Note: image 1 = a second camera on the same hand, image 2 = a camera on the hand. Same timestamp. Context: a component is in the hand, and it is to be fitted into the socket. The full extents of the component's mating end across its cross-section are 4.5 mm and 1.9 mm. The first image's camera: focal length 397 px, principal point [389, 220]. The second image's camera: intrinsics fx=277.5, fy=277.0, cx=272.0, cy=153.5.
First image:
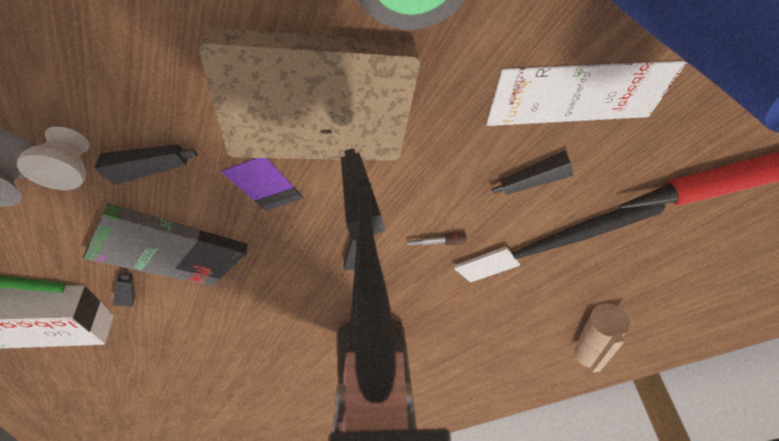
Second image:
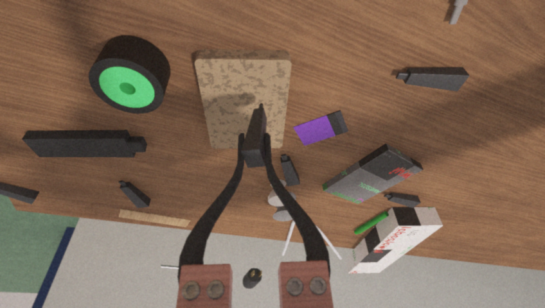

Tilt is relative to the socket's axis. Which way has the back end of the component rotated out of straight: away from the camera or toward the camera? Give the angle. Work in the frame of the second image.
Toward the camera, 5.3°
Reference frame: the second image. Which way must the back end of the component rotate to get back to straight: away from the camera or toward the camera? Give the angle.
Away from the camera, 5.3°
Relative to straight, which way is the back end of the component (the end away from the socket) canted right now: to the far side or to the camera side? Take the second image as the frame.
Camera side
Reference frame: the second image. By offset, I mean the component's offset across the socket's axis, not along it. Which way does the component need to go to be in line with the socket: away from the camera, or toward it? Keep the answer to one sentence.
It needs to go away from the camera.
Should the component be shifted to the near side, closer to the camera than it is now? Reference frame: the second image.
No
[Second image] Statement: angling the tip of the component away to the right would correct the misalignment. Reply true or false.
false
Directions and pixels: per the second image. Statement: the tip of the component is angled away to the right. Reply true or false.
true
